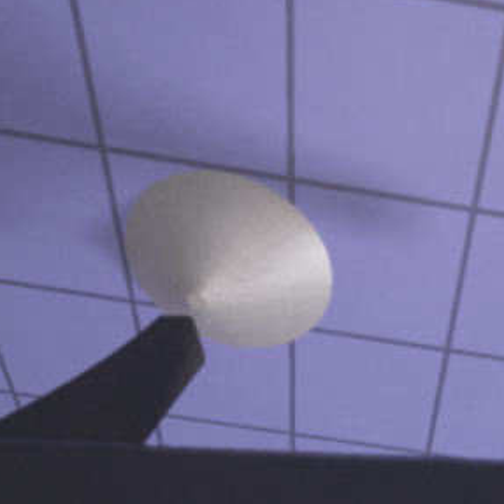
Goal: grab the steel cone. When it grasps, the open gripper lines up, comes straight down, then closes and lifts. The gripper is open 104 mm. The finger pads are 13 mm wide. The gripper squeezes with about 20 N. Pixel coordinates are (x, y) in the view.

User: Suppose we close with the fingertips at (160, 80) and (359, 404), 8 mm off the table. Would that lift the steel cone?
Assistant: No.
